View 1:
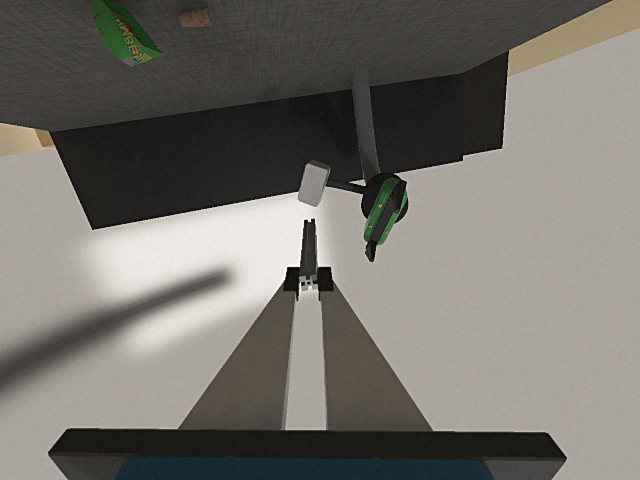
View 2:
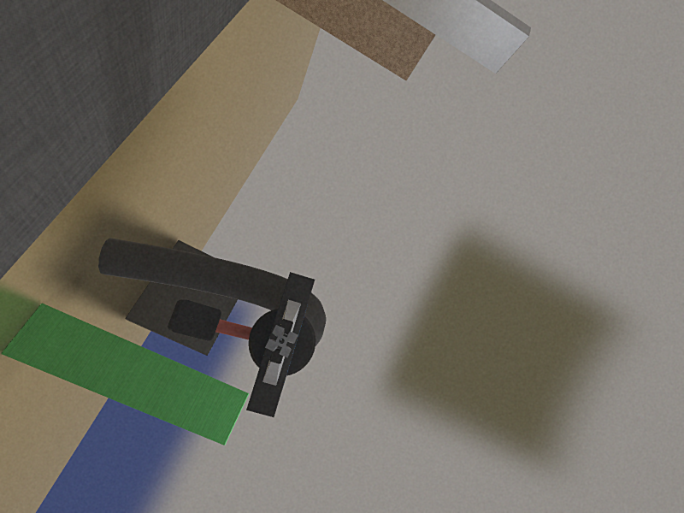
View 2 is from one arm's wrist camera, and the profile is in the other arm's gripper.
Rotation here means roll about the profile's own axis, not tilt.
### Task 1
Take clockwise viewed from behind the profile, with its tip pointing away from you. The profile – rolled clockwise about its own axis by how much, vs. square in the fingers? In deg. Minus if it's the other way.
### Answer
-9
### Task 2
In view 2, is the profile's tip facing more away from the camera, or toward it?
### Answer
toward
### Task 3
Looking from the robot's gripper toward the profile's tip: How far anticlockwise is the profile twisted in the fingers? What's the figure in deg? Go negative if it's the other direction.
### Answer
9
